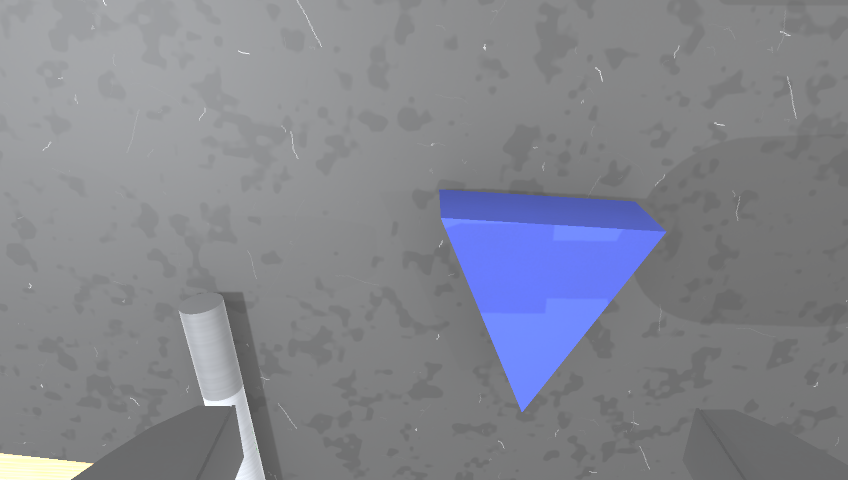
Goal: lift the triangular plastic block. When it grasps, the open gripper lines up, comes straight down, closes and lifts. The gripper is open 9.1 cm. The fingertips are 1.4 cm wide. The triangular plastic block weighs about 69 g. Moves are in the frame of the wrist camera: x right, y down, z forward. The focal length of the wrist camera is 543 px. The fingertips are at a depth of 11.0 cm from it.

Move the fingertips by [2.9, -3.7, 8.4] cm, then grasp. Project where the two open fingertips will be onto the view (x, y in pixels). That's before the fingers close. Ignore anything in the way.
[401, 245] and [655, 246]

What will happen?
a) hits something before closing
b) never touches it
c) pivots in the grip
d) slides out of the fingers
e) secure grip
e

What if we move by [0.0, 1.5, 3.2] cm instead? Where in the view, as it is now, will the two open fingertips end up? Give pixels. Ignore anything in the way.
[281, 446] and [628, 449]

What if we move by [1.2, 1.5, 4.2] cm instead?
[331, 431] and [657, 433]
